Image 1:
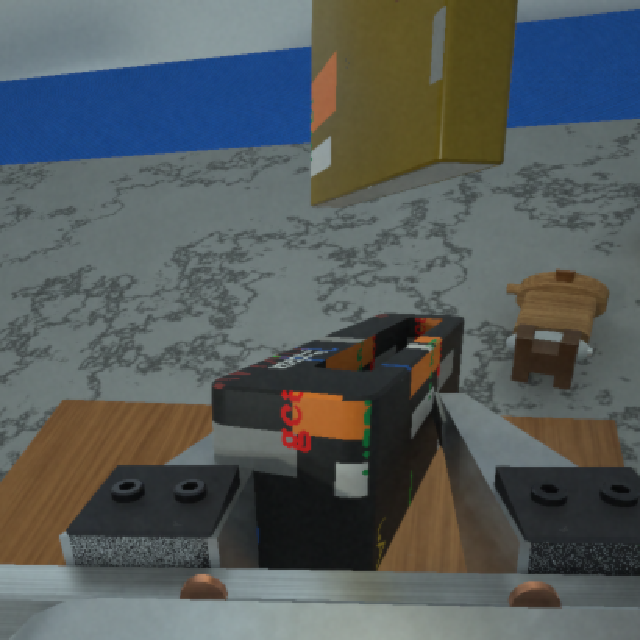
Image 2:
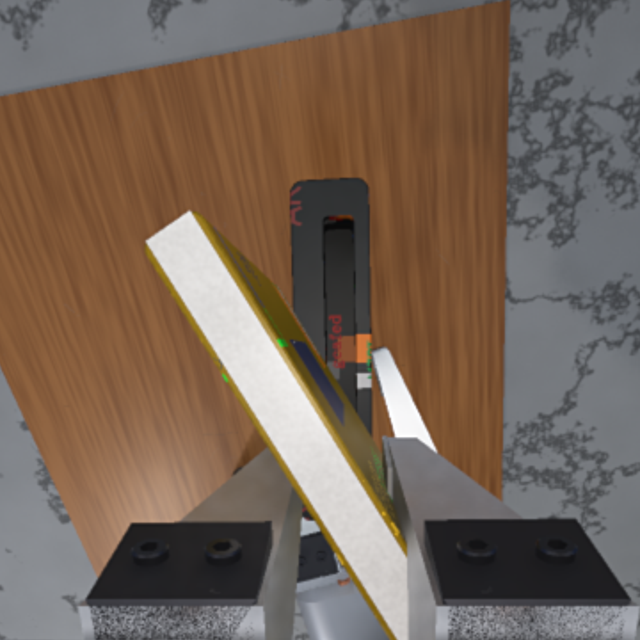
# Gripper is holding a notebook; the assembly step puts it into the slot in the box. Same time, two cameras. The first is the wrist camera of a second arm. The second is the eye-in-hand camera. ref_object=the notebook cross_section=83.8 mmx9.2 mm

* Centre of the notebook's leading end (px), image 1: (374, 192)
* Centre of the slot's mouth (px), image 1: (394, 336)
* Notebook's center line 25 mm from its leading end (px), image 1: (379, 41)
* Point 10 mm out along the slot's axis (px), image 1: (397, 292)
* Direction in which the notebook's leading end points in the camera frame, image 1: [-0.01, 0.96, 0.27]
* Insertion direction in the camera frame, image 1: [-0.01, 0.96, 0.27]
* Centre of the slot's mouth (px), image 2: (340, 345)
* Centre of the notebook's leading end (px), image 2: (338, 413)
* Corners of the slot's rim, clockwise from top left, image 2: (322, 216), (354, 214), (358, 468), (327, 469)
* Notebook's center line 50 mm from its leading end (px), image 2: (337, 433)
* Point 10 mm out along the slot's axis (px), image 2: (340, 345)
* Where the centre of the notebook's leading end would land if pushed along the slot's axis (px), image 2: (339, 405)
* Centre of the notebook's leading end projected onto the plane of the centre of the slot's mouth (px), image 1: (368, 349)

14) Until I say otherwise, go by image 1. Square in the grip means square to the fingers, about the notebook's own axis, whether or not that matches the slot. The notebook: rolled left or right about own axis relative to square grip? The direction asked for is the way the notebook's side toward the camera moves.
Right

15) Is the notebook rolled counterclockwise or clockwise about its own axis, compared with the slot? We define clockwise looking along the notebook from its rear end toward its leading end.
Counterclockwise

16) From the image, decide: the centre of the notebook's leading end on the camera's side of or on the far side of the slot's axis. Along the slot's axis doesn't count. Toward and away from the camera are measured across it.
Camera's side

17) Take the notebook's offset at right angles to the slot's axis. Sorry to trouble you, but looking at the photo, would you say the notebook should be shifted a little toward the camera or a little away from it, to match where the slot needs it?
away
